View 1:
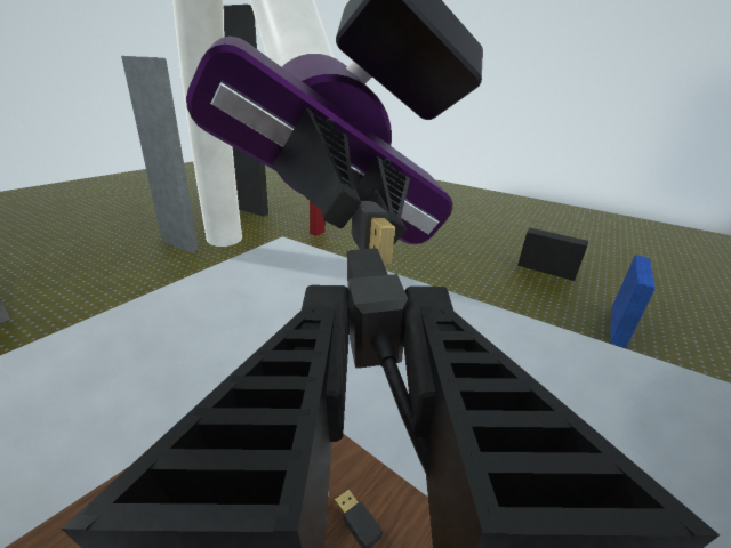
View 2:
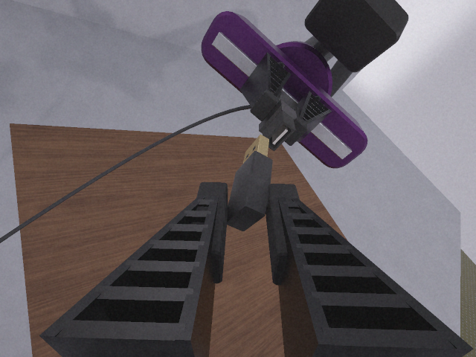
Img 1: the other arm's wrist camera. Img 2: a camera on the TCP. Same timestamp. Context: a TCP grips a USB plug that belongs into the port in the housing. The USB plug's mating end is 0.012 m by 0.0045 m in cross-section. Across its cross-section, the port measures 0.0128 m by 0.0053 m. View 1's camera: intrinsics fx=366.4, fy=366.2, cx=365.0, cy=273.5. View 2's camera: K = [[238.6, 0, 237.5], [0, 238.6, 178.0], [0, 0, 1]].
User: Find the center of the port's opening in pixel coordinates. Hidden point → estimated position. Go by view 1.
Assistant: [361, 273]
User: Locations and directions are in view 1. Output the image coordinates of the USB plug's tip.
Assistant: [386, 246]
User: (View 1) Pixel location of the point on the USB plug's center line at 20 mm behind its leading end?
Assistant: [370, 228]
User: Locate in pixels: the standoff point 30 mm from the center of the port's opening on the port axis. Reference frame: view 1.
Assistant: [346, 222]
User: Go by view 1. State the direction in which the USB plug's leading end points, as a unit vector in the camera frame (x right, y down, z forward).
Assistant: [0.23, 0.37, -0.90]
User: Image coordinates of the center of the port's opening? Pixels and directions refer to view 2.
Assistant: [278, 136]
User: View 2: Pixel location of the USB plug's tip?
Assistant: [257, 145]
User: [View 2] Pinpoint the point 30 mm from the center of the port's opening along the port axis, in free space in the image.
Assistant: [282, 172]
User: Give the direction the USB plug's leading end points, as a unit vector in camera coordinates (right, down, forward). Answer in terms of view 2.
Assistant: [0.16, -0.74, 0.66]
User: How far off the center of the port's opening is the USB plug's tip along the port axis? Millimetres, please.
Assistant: 17.3 mm
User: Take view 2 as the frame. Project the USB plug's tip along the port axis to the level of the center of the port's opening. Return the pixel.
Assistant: [258, 128]
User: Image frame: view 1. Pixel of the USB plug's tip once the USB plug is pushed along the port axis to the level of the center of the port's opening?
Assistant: [400, 278]
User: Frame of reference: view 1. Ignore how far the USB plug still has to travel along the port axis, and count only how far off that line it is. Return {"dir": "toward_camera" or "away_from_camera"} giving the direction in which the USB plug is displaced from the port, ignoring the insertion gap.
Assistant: {"dir": "away_from_camera"}
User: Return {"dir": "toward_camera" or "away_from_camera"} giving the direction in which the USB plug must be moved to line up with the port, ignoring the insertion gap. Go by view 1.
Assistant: {"dir": "toward_camera"}
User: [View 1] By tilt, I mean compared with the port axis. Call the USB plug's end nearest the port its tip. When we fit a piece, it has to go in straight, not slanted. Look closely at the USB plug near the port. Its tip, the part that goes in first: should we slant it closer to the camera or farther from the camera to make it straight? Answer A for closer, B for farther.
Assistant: B
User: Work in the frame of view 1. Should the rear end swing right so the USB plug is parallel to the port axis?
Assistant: Yes
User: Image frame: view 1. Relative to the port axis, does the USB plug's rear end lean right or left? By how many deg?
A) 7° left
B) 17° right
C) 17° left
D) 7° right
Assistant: A
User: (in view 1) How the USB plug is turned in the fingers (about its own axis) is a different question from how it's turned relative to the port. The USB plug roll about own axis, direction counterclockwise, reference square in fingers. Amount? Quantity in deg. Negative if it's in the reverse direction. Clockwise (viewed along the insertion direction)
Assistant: -28
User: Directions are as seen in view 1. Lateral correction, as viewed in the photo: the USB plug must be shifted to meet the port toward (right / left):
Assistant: Left
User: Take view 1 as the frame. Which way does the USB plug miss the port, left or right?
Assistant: right
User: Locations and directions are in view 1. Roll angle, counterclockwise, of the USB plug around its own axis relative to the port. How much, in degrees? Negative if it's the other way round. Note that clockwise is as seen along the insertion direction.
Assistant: 6
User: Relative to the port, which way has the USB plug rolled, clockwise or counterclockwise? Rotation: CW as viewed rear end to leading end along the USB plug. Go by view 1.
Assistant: Counterclockwise
